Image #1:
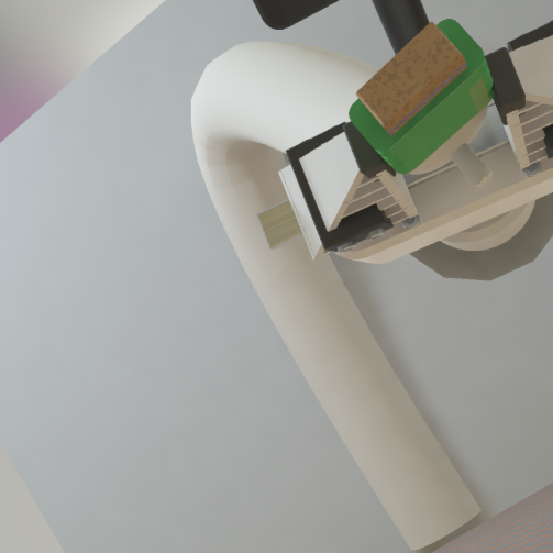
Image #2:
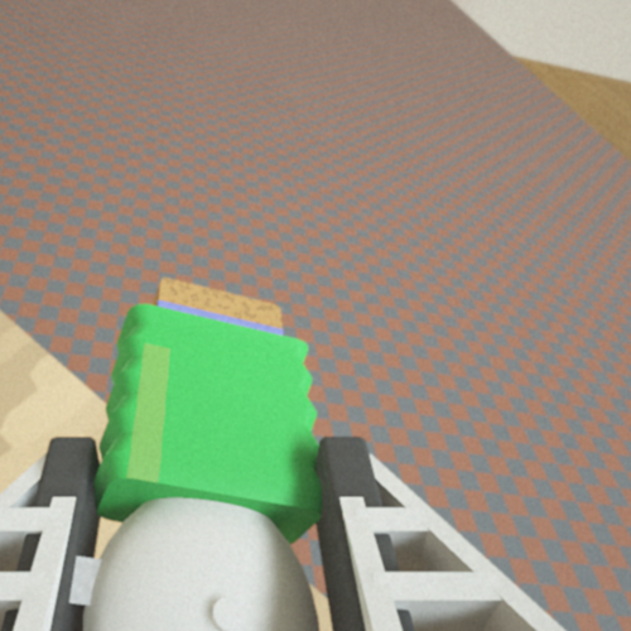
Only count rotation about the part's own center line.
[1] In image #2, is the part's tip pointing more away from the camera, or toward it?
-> away

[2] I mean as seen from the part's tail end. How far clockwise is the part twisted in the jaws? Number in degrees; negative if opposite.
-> 18

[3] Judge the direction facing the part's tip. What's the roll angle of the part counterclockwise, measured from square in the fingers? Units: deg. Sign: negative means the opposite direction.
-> 18

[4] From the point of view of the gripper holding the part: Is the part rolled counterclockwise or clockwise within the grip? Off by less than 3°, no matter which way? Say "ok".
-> clockwise

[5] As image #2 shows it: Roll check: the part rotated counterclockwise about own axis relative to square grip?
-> no

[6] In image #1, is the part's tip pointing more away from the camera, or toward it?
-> toward
